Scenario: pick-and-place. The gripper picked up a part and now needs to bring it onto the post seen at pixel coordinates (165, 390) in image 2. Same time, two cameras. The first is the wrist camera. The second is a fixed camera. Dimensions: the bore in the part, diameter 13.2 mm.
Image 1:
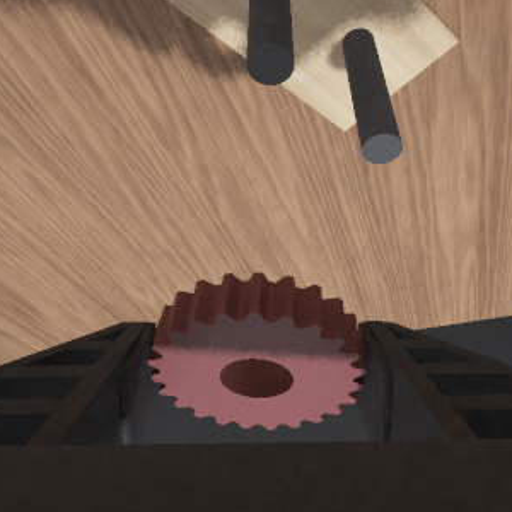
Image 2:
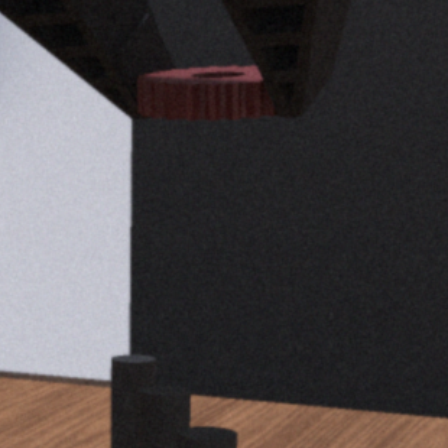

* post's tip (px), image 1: (270, 65)
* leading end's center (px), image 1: (260, 339)
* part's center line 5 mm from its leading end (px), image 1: (258, 363)
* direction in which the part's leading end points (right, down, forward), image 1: [0.04, -0.65, 0.76]
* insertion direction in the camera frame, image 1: [-0.03, -0.75, 0.66]
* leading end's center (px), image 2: (218, 109)
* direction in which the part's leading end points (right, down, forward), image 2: [0.05, 0.95, 0.30]
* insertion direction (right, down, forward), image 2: [0.00, 0.99, 0.15]
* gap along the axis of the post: 67.4 mm
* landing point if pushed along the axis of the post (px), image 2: (212, 382)
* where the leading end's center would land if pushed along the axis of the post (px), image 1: (262, 115)
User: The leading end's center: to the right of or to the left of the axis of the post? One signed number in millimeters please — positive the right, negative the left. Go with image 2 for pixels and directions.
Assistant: 11.6
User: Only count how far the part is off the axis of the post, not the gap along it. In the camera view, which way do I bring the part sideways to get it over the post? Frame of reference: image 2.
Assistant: To the left
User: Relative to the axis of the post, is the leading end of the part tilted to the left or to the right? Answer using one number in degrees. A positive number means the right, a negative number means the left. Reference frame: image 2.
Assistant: 1.8
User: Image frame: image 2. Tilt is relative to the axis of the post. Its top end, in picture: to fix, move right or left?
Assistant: right
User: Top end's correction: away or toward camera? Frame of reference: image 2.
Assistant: away
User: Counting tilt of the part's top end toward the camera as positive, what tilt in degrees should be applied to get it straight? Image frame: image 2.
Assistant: -8.8°
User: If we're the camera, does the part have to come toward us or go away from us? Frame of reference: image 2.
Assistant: toward us
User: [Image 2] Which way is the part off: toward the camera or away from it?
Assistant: Away from the camera, 11.7 mm.
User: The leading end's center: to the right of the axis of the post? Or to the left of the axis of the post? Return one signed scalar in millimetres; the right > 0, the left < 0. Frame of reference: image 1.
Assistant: -2.2
